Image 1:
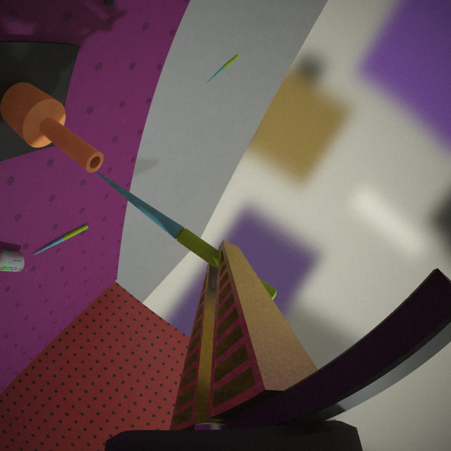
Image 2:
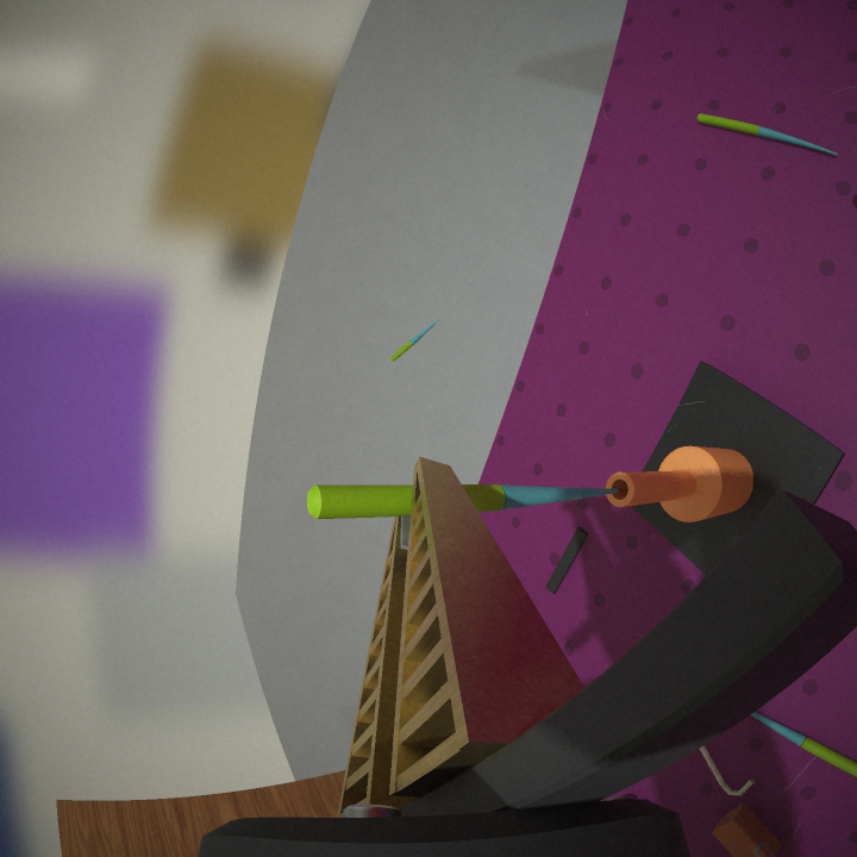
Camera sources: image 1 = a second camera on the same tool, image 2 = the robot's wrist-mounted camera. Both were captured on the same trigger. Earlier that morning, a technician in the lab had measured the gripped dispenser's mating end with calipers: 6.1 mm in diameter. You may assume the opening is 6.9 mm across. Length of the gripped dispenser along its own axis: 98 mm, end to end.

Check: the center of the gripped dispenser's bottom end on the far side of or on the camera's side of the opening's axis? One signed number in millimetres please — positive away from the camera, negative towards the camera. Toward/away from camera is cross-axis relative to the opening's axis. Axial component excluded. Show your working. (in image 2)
Image 2: tip at [617, 490], opening at [619, 489]
Image 1: tip at [98, 172], opening at [95, 162]
Let g be the gap along the axis, d the offset away from image 2's camera, and s the offset downward in image 2
s ≈ 0.3 mm
In image 2 it looks 0.8 mm out along the axis: 0.55 g + 0.84 d = 0.8
In image 1 it looks 4.4 mm out along the axis: 0.78 g + 0.14 d - 0.61 s = 4.4
Solving: g = 6.5 mm, d = -3.3 mm
Final answer: -3.3
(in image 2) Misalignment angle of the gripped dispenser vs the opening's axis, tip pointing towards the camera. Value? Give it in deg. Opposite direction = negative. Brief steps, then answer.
Tip at [617, 490]
50 mm back along its center line: [502, 497]
If it were straight, that would be at [502, 497]
The difference has a component of 0.0 px away from the camera
At about 2.78 px/mm, that's 0.0 / 2.78 = 0.0 mm
Its tail end leans asin(0.0 / 50) = 0° that way
Final answer: 0
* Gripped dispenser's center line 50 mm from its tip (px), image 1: [177, 231]
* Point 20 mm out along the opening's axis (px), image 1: [121, 181]
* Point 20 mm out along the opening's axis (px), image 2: [583, 491]
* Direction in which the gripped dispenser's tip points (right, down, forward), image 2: [0.84, 0.06, 0.54]
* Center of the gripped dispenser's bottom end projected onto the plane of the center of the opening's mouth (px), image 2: [627, 489]
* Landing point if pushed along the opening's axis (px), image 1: [90, 166]
